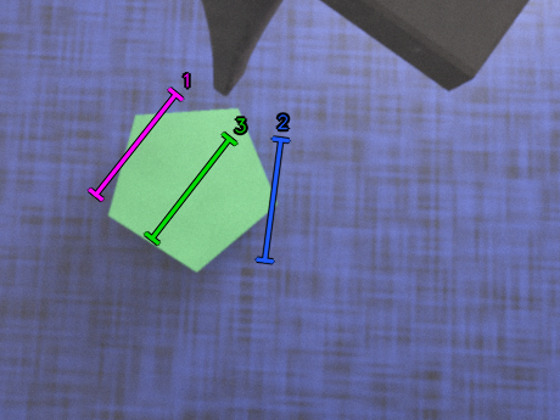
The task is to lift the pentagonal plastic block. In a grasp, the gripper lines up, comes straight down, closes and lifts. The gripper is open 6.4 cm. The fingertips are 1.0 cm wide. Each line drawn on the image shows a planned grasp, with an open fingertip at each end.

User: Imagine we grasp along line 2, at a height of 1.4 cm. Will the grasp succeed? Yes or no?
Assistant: No
